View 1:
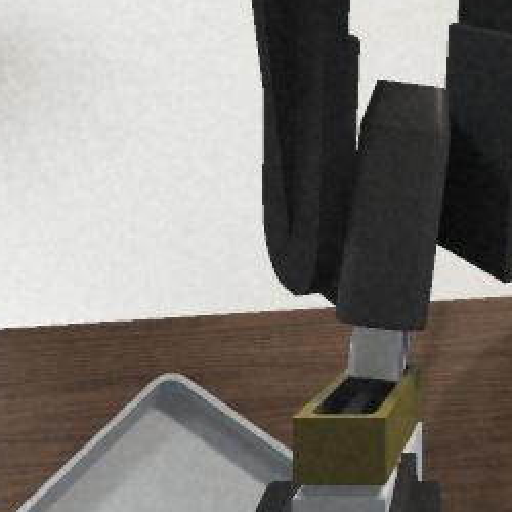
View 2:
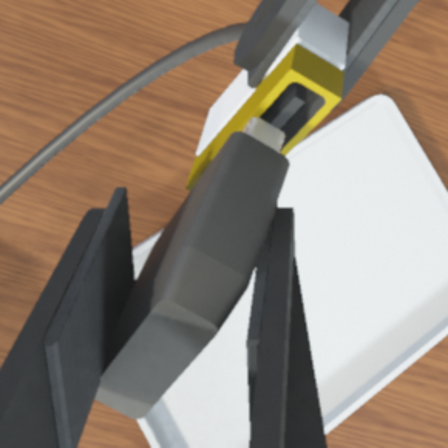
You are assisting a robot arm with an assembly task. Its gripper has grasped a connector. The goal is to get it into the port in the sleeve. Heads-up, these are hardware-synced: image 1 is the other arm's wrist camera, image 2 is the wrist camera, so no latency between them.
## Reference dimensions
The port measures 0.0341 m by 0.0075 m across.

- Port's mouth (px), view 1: [367, 386]
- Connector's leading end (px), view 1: [381, 360]
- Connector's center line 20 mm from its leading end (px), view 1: [399, 217]
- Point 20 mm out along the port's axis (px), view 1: [367, 233]
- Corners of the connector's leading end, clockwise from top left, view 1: [366, 341], [409, 346], [400, 383], [345, 377]
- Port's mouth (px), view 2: [258, 146]
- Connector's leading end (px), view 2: [229, 179]
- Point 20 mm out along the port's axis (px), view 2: [238, 236]
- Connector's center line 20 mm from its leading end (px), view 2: [192, 266]
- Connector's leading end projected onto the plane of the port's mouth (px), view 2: [231, 171]
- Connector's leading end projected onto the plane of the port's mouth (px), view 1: [381, 374]

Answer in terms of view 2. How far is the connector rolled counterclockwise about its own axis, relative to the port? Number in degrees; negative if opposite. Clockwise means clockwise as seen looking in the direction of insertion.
5

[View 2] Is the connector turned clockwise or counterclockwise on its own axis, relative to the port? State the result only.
Counterclockwise

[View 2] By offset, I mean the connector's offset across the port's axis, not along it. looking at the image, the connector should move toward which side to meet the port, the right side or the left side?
the right side

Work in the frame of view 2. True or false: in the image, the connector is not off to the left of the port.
False

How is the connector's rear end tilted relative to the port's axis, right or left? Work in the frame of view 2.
Left

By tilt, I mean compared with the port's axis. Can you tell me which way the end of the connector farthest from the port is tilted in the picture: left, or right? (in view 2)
Left

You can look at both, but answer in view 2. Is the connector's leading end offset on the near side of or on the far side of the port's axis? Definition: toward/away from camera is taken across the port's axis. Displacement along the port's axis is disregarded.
Far side

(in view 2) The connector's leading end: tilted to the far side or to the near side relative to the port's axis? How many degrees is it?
1° to the far side

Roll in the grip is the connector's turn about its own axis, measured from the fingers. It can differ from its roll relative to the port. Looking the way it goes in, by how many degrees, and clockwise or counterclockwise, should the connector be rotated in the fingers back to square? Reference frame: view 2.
It should be rotated 30° counterclockwise back to square.

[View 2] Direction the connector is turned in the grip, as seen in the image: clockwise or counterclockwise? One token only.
clockwise

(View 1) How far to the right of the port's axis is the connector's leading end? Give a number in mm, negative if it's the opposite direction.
2

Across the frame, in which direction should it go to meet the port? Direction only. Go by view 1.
left

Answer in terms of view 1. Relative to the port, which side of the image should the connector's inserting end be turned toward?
Right
